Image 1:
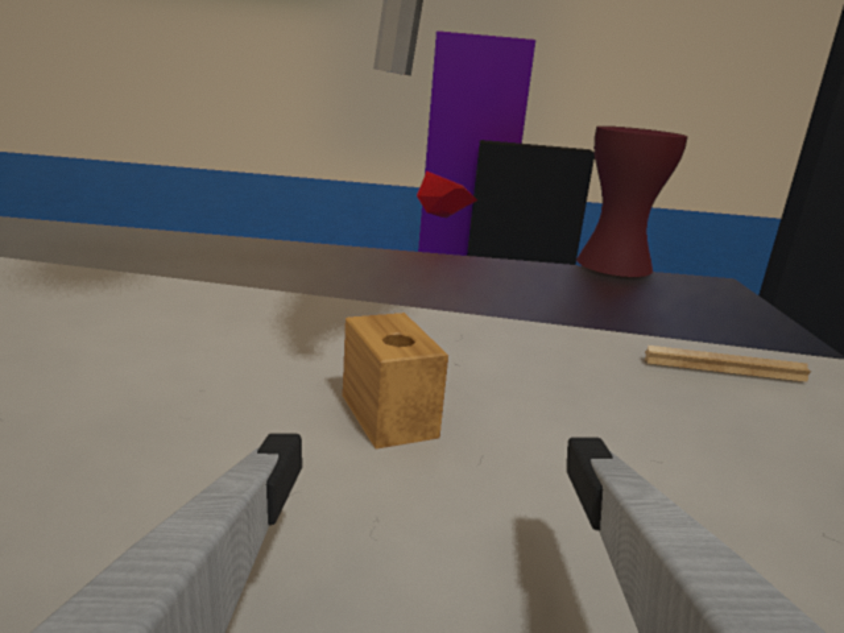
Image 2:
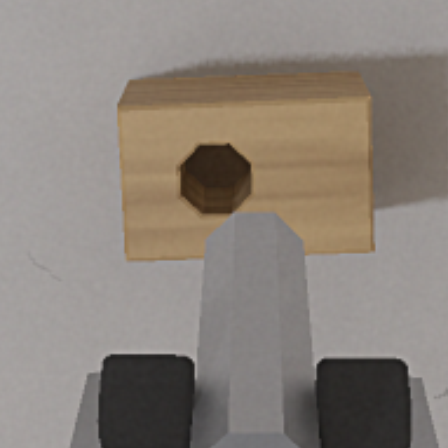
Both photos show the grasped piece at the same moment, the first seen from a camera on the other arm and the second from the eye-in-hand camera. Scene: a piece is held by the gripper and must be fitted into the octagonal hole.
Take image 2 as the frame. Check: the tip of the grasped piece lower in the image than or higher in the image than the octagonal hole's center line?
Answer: Higher
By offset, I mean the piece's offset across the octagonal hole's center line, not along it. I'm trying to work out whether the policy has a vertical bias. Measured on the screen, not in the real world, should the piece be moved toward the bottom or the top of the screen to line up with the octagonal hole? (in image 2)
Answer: Bottom
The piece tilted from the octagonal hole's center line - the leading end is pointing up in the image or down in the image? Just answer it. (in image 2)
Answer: Up
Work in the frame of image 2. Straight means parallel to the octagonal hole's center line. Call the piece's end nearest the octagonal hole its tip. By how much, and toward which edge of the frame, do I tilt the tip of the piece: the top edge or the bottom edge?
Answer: 6° toward the bottom edge
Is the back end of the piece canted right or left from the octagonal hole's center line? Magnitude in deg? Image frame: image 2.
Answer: 0°
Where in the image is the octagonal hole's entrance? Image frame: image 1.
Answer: (398, 339)
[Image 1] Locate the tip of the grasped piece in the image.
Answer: (392, 72)
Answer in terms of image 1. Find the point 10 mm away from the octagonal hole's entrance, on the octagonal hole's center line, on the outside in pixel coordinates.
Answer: (400, 311)
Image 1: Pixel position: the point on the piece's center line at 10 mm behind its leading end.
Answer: (398, 34)
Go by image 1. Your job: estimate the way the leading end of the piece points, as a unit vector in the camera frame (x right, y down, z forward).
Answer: [-0.18, 0.93, 0.33]
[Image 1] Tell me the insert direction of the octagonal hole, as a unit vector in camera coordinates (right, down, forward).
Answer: [-0.08, 0.93, 0.37]
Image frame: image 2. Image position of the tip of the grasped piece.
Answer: (254, 259)
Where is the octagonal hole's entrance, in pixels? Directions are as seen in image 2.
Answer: (216, 180)
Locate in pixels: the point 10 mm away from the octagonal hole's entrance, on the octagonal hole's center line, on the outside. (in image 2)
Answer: (215, 192)
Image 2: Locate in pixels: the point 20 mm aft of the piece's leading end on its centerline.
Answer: (254, 325)
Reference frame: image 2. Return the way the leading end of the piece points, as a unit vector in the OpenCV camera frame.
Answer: [-0.01, -0.34, 0.94]
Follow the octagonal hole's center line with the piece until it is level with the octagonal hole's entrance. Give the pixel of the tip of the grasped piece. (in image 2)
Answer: (250, 138)
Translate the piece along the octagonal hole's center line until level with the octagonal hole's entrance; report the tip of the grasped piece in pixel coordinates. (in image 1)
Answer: (376, 334)
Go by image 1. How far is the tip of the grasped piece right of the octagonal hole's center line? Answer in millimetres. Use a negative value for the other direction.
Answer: -7
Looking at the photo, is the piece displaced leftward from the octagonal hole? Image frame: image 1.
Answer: Yes
